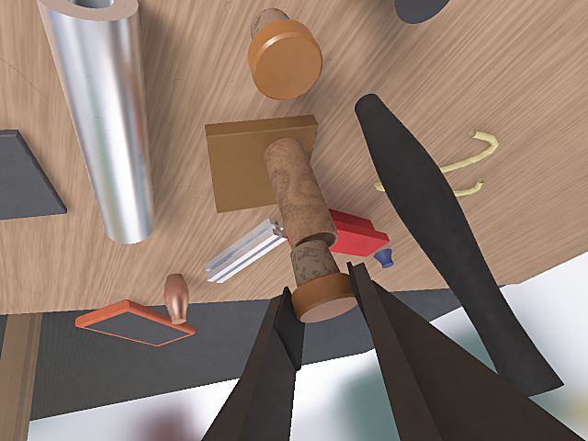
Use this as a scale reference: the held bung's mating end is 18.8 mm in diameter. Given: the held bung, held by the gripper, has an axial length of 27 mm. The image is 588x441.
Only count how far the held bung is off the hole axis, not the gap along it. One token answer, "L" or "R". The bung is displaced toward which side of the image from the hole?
L
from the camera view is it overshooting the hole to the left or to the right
to the left
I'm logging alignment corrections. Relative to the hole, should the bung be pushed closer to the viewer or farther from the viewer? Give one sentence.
It should be pushed farther from the viewer.
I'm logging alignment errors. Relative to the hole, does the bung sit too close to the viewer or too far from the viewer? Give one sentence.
It sits too close to the viewer.
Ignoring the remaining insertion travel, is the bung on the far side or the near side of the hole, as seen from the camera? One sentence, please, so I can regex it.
It is on the near side.
